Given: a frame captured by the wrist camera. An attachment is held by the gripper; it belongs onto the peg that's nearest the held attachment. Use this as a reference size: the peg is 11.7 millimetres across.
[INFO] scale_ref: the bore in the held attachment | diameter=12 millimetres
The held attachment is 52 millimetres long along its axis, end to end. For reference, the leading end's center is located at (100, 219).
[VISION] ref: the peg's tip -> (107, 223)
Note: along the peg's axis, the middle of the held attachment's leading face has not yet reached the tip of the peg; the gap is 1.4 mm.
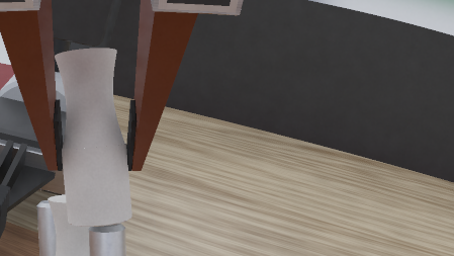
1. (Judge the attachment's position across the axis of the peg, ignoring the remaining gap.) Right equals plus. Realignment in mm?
2 mm

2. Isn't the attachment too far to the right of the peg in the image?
No

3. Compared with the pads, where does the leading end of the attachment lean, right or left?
right

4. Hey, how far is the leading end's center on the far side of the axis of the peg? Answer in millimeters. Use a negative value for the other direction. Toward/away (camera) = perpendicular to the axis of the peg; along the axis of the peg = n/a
0

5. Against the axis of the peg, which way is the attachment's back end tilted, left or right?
left

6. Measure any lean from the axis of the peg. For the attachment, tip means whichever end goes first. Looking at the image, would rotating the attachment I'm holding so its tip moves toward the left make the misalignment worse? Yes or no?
No

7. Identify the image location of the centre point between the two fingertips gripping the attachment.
(94, 160)

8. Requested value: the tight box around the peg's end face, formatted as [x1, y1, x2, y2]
[93, 220, 120, 226]

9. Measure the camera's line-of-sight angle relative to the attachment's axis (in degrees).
78°

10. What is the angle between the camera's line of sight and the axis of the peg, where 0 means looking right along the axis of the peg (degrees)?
78°

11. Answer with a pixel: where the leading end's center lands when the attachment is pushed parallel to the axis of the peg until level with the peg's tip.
(100, 223)
